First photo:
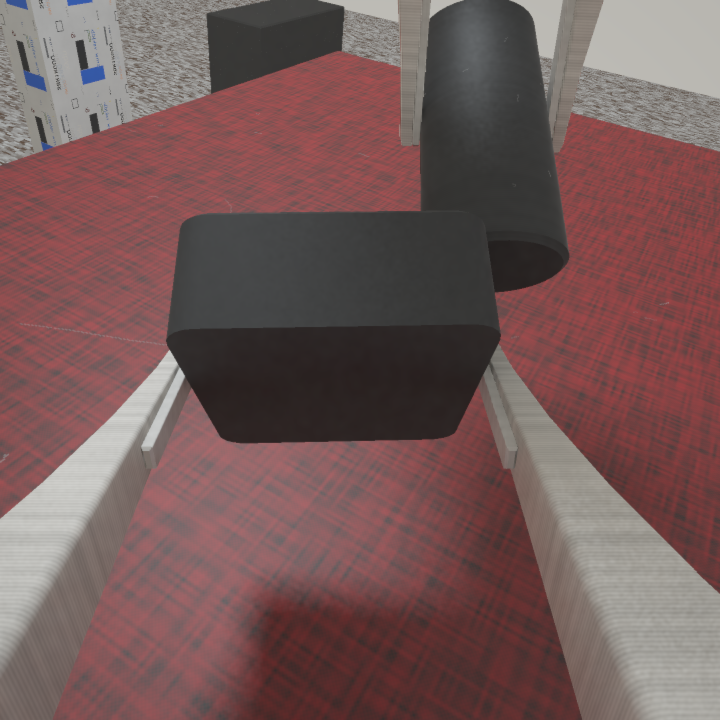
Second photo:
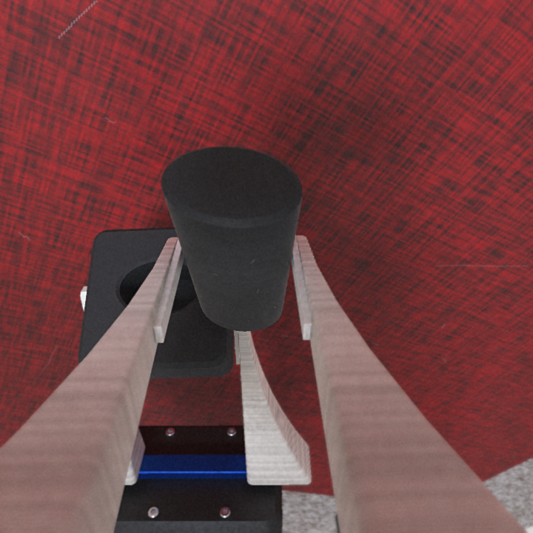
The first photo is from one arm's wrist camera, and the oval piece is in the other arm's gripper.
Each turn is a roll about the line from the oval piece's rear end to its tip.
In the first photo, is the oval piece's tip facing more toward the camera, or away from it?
toward

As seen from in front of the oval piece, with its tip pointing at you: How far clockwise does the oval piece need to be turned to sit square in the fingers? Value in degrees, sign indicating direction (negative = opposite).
9

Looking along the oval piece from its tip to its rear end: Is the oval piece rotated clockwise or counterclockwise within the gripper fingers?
counterclockwise
